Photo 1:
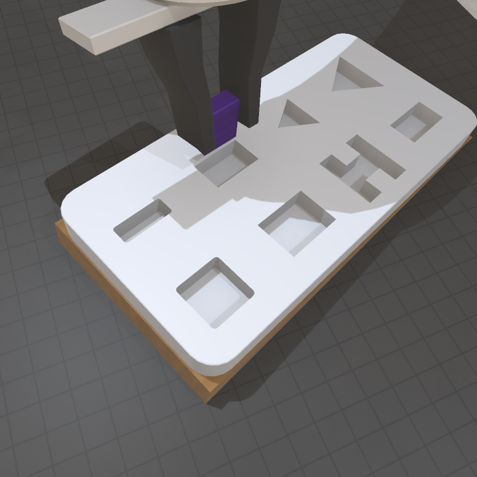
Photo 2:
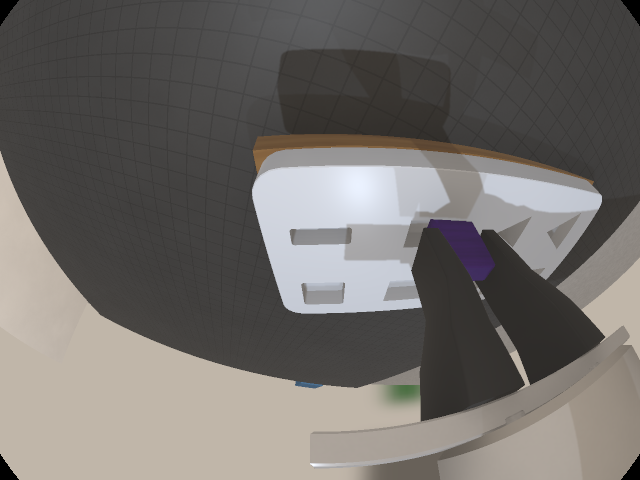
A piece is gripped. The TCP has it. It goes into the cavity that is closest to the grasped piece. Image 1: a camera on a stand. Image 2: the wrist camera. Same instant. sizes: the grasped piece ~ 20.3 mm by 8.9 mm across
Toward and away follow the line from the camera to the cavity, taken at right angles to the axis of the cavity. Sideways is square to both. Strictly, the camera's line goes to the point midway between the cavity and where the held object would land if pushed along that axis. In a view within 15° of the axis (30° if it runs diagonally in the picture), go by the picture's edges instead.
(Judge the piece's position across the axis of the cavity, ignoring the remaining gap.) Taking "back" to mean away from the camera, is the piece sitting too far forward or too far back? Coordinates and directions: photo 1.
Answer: too far back
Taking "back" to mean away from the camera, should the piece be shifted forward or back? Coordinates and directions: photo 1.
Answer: forward
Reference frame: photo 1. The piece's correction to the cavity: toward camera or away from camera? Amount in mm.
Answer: Toward camera, 7.1 mm.
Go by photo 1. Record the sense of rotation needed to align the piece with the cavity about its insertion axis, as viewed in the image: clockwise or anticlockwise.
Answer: anticlockwise
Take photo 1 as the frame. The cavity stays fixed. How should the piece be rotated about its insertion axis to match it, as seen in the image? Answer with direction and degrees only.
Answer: counterclockwise 2 degrees
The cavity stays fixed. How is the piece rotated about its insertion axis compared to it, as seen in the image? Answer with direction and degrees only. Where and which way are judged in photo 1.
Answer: clockwise 2 degrees
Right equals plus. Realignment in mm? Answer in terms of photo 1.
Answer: 7.1 mm
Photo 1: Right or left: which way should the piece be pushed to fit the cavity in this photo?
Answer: It should be pushed to the right.
